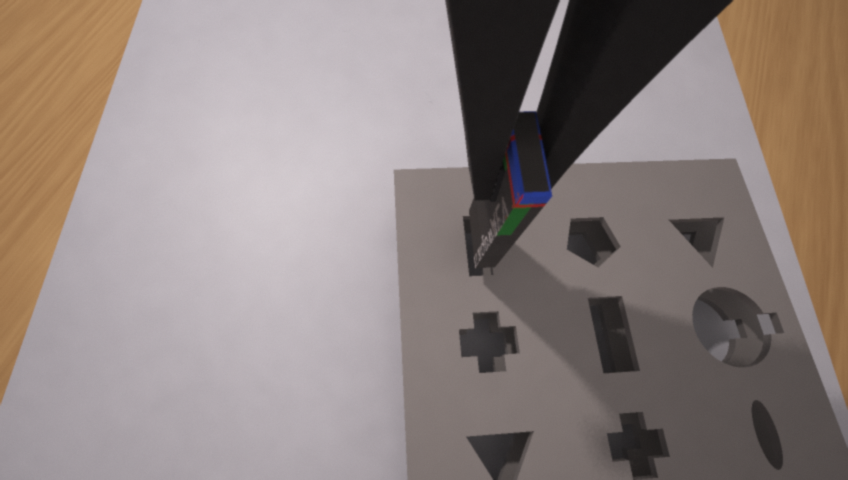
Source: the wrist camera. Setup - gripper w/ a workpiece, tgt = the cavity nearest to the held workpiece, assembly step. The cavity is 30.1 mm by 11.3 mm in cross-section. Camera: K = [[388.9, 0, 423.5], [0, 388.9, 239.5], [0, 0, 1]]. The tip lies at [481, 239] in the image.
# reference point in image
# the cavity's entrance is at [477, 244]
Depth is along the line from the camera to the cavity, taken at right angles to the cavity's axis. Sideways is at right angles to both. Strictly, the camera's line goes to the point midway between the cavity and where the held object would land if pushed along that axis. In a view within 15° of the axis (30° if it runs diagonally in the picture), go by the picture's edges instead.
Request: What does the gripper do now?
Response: It's lined up and straight, so guide it straight in.
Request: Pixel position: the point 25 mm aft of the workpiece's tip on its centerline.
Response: [492, 217]
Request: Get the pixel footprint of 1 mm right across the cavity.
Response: 2.1
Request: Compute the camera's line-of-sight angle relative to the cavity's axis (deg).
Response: 21.9
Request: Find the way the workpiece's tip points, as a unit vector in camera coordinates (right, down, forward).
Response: [-0.05, 0.33, 0.94]
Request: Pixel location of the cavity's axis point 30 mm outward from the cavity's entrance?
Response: [491, 220]
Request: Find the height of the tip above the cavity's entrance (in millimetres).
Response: 8.0
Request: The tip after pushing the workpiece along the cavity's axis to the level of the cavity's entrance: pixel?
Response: [478, 244]
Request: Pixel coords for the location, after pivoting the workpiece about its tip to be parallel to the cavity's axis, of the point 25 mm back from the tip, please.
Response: [493, 217]
